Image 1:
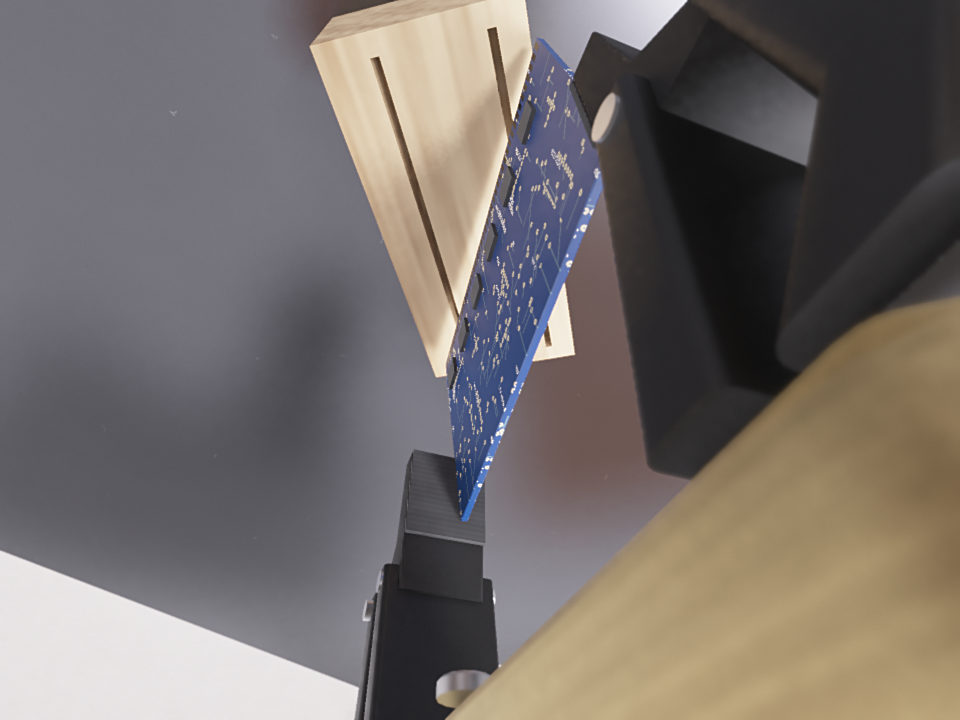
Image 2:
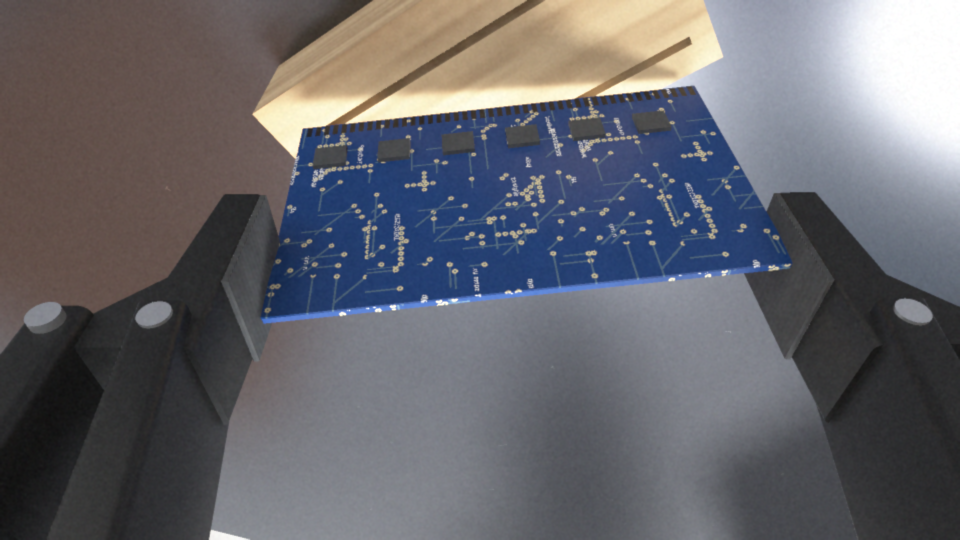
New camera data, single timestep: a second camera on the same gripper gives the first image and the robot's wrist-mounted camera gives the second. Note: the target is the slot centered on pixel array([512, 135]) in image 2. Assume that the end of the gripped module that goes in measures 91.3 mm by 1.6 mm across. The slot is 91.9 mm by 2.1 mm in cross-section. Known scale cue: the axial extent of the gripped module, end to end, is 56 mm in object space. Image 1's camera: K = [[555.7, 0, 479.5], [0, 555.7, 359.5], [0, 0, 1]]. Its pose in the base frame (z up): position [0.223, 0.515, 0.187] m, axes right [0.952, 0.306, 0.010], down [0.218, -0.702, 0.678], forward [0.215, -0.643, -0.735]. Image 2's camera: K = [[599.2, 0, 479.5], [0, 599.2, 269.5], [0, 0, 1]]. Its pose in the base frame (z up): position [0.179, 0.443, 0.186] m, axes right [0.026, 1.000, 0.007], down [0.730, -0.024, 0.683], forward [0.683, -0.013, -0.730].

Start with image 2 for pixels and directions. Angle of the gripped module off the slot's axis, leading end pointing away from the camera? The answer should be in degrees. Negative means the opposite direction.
-5

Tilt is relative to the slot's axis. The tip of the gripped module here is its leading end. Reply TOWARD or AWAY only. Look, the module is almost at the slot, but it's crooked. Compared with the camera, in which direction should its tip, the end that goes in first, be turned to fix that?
AWAY

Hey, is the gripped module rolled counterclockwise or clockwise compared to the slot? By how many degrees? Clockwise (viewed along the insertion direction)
27 degrees clockwise

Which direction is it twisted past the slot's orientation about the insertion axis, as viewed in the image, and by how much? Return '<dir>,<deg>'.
clockwise,27

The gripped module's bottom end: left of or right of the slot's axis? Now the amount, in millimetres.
3.2 mm left

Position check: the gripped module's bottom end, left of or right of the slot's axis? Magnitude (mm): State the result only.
3.2 mm left

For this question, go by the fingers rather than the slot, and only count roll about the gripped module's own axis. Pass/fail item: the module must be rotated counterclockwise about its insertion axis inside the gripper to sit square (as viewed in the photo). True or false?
False

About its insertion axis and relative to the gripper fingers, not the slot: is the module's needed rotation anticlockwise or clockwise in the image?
clockwise

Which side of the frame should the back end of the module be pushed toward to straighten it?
Left

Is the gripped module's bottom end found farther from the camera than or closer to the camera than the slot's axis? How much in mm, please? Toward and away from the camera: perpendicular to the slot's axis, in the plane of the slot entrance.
10.6 mm closer

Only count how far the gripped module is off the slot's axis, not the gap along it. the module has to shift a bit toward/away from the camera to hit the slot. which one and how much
away, 10.6 mm
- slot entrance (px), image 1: (526,220)
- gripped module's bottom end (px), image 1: (484,233)
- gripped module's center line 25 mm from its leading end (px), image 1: (498,286)
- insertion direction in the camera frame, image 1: [-0.01, -0.68, 0.73]
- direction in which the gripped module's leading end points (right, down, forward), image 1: [-0.11, -0.65, 0.75]
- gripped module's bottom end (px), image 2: (497,109)
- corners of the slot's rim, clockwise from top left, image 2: (372,207), (681,40), (684,48), (376,212)
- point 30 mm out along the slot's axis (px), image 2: (519,208)
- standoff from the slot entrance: 5.6 mm
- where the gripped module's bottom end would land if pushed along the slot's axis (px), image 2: (496,98)
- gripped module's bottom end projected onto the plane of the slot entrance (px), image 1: (484,222)
